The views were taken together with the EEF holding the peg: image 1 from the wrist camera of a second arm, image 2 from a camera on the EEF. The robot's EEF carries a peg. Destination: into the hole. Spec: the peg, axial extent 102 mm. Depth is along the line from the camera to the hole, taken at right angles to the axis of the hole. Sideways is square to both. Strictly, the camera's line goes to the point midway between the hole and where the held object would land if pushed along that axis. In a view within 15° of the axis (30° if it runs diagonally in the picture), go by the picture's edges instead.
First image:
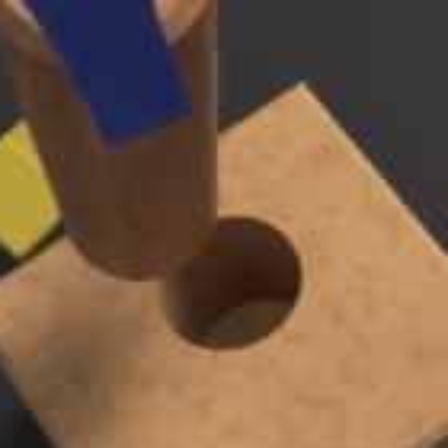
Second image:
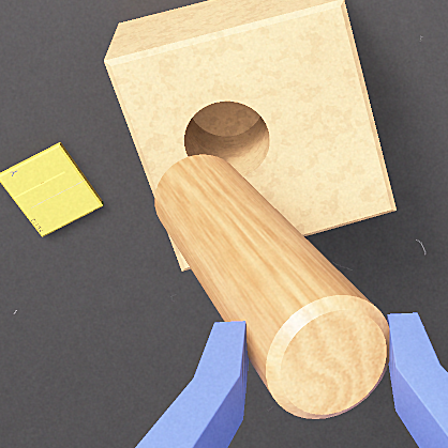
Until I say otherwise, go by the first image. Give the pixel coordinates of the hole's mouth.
(229, 281)
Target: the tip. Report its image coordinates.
(141, 208)
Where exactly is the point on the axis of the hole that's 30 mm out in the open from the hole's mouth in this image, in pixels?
(194, 201)
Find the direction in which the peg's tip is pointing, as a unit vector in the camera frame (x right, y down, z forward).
[-0.13, 0.30, 0.94]
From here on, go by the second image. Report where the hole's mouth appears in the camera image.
(227, 141)
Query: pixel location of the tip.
(198, 195)
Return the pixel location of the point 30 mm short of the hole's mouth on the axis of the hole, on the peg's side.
(228, 181)
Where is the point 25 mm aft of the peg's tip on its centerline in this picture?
(222, 224)
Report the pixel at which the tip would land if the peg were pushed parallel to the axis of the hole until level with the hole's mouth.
(199, 168)
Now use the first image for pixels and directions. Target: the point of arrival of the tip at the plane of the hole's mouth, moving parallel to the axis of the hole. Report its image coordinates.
(166, 258)
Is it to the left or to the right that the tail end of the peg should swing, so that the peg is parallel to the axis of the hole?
Left
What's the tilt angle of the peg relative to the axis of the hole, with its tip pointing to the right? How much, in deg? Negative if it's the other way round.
-5
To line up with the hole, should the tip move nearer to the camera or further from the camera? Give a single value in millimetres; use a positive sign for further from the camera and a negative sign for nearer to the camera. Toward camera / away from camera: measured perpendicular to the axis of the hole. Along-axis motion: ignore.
-9.0
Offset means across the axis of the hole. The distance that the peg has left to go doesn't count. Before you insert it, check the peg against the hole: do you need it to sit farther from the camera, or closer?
Closer
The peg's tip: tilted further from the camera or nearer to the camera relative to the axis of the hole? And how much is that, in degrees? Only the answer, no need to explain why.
15° further
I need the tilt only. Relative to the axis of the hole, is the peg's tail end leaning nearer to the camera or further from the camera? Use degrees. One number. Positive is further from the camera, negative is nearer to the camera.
-15
